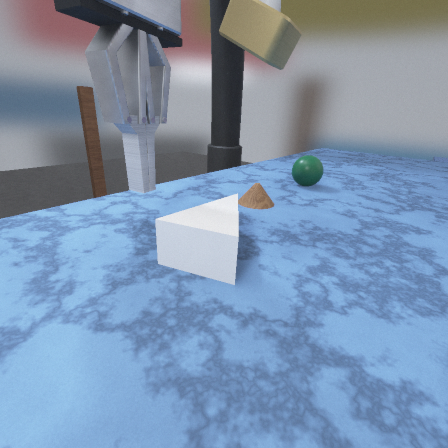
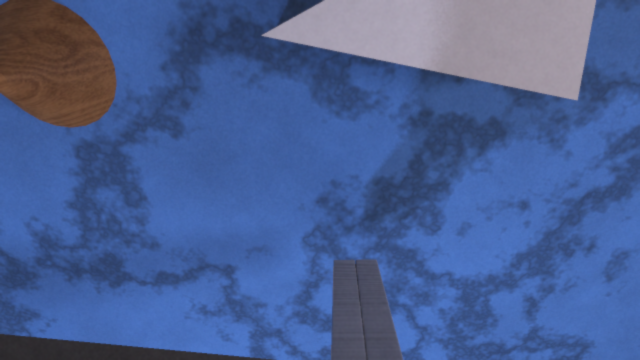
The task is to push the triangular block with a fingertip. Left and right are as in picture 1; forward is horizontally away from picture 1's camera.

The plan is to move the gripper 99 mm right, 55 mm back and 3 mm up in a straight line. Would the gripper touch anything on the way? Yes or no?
Yes
